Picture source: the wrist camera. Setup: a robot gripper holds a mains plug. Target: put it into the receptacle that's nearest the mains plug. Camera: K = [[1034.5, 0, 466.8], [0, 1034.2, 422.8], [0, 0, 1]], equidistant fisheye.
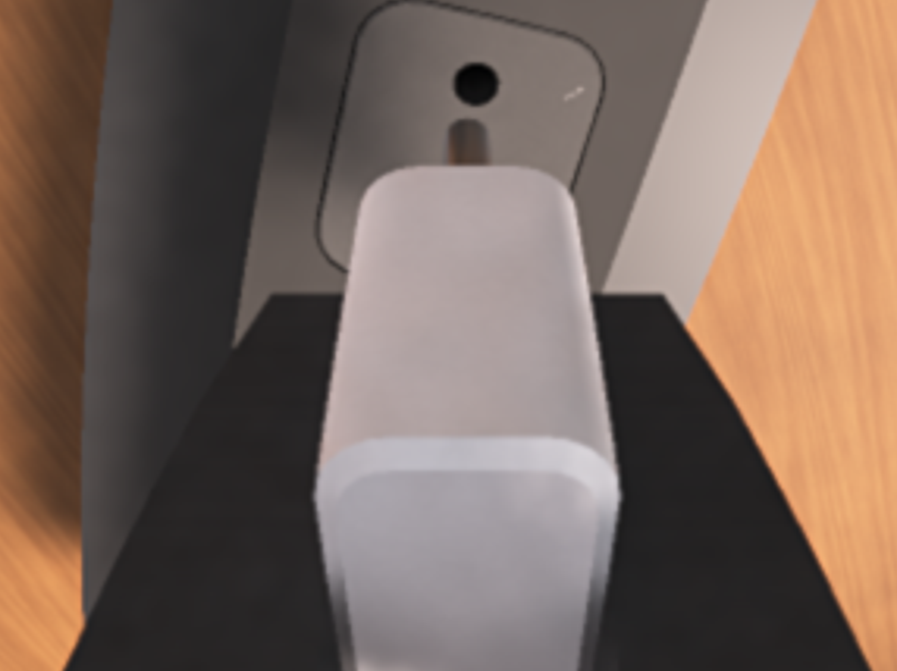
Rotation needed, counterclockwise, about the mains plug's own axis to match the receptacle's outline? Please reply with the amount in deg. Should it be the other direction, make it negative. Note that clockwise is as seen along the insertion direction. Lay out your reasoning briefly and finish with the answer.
Across its tip, its midline runs from (446, 219) to (487, 219)
Matched to the receptacle, that would run from (447, 215) to (487, 224)
So it's rolled about 14° counterclockwise
=> -14
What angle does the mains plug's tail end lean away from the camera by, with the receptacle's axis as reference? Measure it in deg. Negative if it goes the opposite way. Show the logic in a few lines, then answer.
If it were straight, the mains plug would be seen about 26° from end-on
It's seen about 31° from end-on
Its tail end leans 31 - 26 = 5° farther from the camera, so its tip points closer to the camera
=> 5
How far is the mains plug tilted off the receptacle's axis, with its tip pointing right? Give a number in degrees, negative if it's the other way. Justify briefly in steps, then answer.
Tip at (467, 219)
50 mm back along its center line: (467, 619)
If it were straight, that would be at (490, 577)
The difference has a component of 25.3 px left
At about 15.72 px/mm, that's 25.3 / 15.72 = 1.6 mm
Its tail end leans asin(1.6 / 50) = 2° that way, so its tip points right
=> 2
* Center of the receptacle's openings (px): (455, 159)
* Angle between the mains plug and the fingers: 7°
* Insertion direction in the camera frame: [-0.03, -0.60, 0.80]
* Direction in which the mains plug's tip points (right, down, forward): [0.00, -0.67, 0.74]
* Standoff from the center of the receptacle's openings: 16.3 mm
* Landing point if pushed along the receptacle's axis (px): (463, 158)
